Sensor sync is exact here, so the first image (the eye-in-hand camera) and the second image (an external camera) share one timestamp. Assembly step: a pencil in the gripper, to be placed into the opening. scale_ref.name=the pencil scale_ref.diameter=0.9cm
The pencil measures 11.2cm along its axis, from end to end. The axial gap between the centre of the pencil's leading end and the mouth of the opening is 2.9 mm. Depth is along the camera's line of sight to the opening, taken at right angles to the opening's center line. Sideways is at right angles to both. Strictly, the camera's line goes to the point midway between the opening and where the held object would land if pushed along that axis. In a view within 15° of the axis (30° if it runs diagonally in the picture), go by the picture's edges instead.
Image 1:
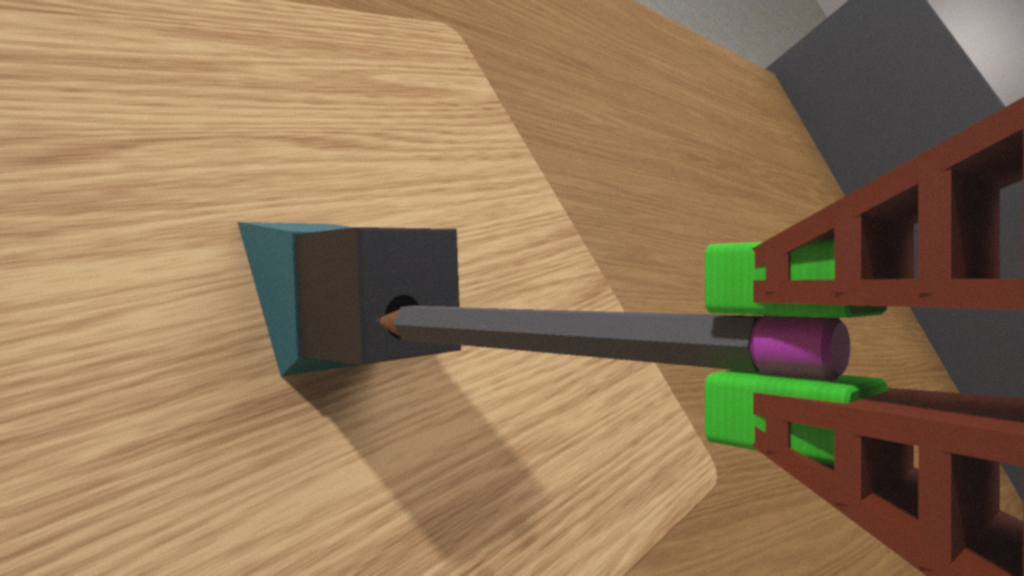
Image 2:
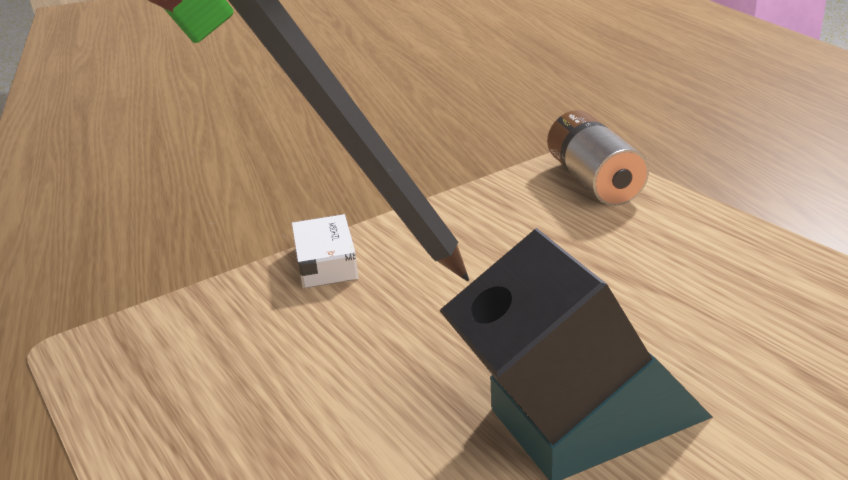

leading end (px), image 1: [377, 320]
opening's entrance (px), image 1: [403, 317]
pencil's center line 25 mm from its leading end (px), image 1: [439, 324]
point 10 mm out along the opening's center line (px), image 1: [426, 318]
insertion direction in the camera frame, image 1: [-0.71, 0.01, 0.71]
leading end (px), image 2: [467, 280]
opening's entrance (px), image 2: [491, 304]
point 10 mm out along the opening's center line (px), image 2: [473, 281]
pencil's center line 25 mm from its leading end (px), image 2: [421, 219]
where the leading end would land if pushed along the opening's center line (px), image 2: [472, 286]
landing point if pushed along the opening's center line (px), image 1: [371, 320]
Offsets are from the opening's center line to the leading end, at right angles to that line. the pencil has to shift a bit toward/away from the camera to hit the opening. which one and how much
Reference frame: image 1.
away, 9.9 mm
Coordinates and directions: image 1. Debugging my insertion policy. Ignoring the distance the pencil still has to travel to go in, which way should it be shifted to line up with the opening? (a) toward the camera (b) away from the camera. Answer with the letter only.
b
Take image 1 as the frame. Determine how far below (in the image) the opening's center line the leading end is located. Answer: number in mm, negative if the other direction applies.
1.3
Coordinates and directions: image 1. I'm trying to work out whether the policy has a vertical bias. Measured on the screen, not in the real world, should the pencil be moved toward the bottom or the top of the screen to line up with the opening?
Top
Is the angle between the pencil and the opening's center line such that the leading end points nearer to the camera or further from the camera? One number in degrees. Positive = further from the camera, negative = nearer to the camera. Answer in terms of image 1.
0.0
